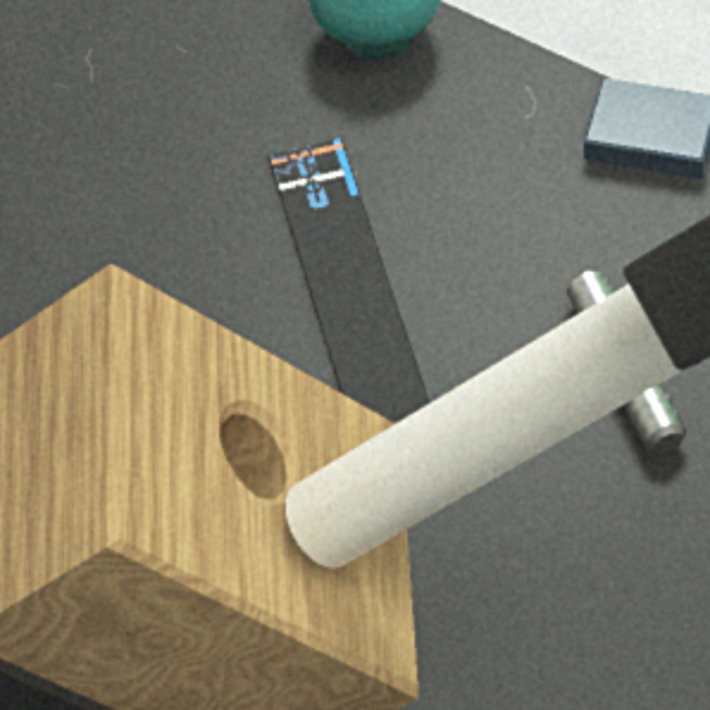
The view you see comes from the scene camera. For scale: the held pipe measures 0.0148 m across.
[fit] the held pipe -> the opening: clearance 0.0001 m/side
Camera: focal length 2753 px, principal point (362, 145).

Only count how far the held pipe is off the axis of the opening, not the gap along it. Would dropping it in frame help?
No
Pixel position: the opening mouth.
(260, 451)
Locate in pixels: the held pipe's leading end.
(318, 525)
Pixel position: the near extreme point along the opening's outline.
(236, 465)
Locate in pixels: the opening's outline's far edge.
(283, 438)
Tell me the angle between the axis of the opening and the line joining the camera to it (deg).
55
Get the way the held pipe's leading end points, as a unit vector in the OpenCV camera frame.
[-0.72, 0.49, 0.50]
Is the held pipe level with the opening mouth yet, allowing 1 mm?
no
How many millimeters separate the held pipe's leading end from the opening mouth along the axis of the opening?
3.2 mm
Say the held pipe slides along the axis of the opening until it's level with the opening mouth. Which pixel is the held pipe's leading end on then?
(304, 533)
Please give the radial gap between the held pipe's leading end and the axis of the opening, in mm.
14.7
